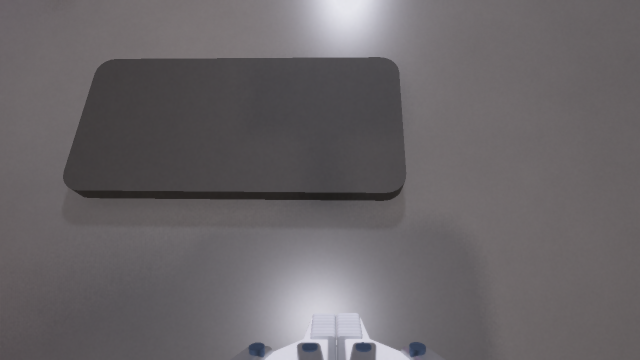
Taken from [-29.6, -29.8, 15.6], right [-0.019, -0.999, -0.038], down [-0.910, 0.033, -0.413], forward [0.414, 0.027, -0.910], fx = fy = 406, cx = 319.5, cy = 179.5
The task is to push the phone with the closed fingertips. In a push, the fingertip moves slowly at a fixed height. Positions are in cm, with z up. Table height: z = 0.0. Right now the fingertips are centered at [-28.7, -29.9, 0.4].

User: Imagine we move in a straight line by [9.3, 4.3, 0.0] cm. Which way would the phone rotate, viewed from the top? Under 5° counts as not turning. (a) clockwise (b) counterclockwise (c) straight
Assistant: c
